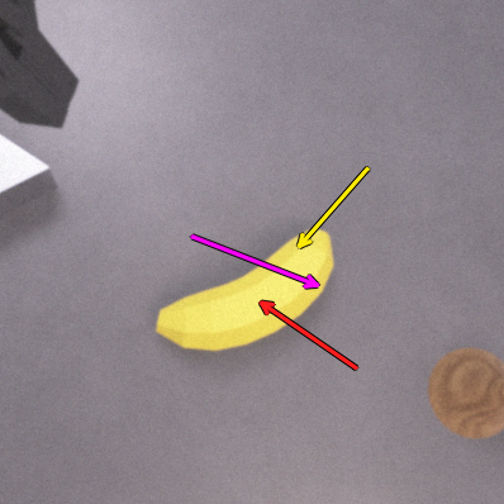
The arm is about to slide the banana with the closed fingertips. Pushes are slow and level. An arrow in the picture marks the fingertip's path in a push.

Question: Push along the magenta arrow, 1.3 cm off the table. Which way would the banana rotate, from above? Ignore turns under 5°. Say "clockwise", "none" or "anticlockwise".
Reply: clockwise
